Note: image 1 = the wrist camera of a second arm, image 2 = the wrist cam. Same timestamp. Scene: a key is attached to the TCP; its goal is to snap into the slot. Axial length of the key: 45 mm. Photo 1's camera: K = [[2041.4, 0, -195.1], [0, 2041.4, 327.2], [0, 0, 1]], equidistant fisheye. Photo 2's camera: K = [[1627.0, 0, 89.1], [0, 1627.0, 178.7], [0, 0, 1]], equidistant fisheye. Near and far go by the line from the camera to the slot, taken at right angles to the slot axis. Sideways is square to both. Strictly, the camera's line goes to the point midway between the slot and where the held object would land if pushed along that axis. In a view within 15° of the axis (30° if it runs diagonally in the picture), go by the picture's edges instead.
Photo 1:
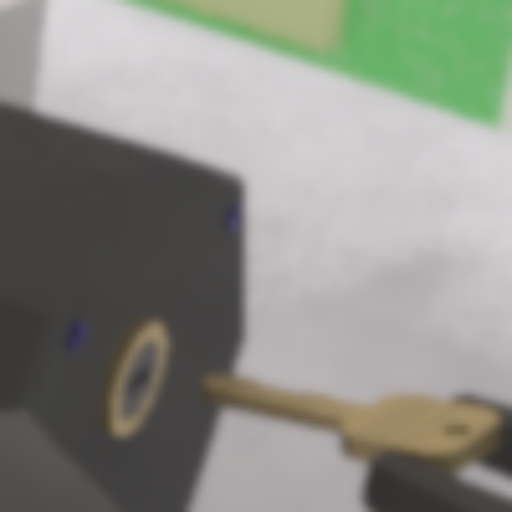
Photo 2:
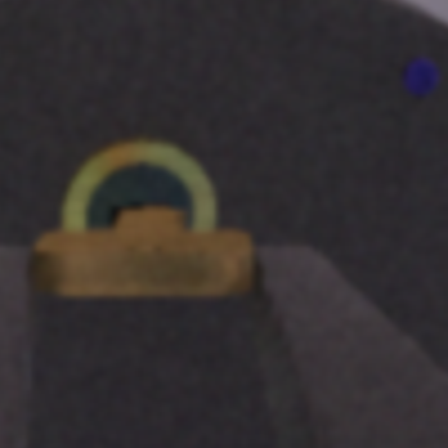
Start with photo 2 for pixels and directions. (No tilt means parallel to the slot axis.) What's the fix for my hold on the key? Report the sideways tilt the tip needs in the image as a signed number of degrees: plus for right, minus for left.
-4.3°
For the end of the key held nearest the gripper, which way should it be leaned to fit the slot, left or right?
right
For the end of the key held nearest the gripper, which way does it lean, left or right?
left
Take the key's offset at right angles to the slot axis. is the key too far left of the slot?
no
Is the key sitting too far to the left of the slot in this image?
No
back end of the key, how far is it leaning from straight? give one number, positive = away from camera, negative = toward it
-15.8°
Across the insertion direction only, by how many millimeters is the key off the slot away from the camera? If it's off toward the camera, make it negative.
-2.5 mm
